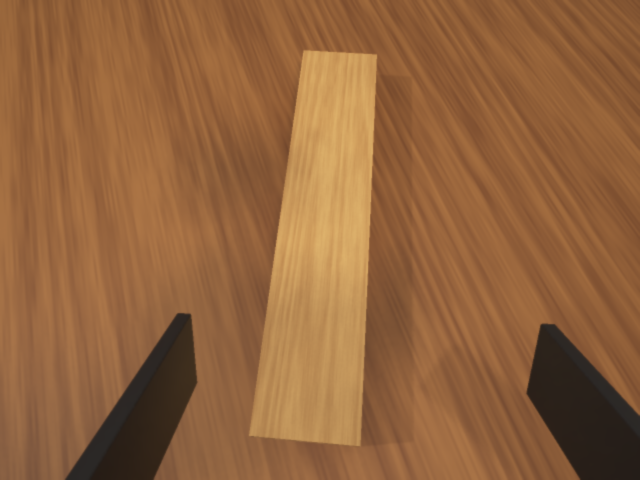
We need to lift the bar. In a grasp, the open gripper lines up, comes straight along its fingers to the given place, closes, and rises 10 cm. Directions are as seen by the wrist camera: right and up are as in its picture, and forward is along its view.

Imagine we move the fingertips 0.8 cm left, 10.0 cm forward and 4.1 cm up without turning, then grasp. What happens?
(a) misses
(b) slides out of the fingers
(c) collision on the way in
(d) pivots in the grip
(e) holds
e

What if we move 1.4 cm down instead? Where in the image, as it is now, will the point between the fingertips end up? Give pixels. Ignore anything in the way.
(362, 404)

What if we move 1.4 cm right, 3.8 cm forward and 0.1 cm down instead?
(391, 327)

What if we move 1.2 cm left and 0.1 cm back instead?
(316, 353)

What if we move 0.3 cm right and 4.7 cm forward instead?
(357, 321)

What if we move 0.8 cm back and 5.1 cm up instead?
(365, 159)

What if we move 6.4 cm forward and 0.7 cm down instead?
(347, 330)

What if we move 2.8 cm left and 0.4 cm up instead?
(258, 338)
